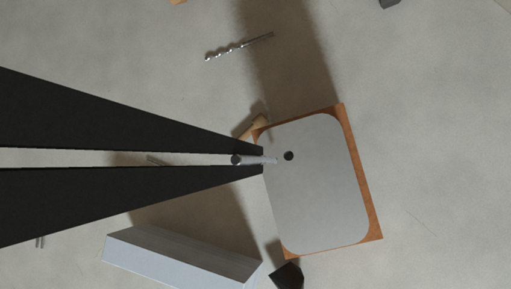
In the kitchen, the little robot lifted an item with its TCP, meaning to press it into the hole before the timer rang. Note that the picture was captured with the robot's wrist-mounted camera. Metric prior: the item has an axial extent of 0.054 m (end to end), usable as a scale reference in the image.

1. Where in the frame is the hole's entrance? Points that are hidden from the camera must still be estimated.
(288, 155)
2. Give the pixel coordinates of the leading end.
(275, 160)
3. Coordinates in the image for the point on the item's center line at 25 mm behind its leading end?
(260, 160)
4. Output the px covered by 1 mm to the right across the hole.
2.2
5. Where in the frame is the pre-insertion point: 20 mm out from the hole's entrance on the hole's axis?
(280, 155)
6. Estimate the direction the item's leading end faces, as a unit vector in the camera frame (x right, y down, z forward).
[0.26, 0.03, 0.96]
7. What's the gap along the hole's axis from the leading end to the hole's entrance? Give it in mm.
Can't tell exactly from nearly end-on: about 0 to 16 mm. A look from the side would settle it.
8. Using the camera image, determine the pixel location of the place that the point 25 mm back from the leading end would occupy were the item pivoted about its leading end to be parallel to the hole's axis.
(262, 160)
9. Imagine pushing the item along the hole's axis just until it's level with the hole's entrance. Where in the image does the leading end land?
(277, 160)
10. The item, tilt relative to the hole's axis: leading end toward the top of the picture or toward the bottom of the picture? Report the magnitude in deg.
0 deg
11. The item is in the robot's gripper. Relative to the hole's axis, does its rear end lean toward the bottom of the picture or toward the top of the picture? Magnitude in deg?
0 deg
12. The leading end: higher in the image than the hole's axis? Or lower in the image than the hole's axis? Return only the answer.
Lower
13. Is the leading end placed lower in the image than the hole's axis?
Yes
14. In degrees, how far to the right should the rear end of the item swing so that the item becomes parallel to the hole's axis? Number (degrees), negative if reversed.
1
